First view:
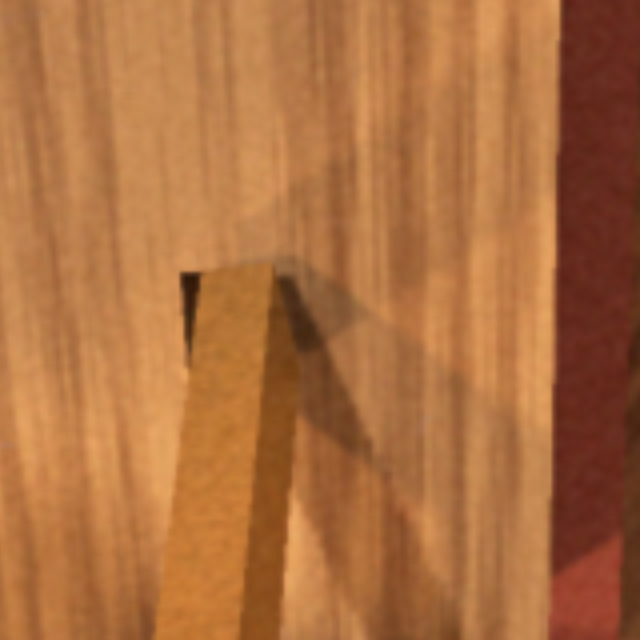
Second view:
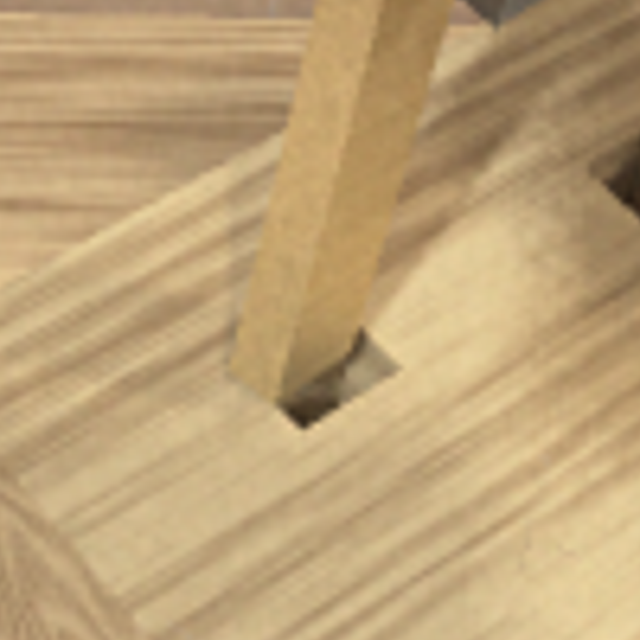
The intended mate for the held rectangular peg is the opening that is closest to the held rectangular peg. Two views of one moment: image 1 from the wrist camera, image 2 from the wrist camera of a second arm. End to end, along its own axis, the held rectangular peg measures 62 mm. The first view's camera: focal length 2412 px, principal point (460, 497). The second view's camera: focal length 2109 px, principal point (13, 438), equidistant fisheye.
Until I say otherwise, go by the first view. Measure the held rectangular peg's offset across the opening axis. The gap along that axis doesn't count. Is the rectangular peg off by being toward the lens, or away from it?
Toward the lens, 2.4 mm.
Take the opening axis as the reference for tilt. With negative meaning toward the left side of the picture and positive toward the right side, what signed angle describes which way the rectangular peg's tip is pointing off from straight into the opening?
-3°
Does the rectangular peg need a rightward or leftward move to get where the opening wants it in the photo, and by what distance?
Leftward, 1.0 mm
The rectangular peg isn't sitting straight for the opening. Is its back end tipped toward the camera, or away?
Away
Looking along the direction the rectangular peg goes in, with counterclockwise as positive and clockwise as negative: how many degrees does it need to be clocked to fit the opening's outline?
-8°
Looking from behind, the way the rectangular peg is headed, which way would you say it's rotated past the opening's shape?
Counterclockwise.
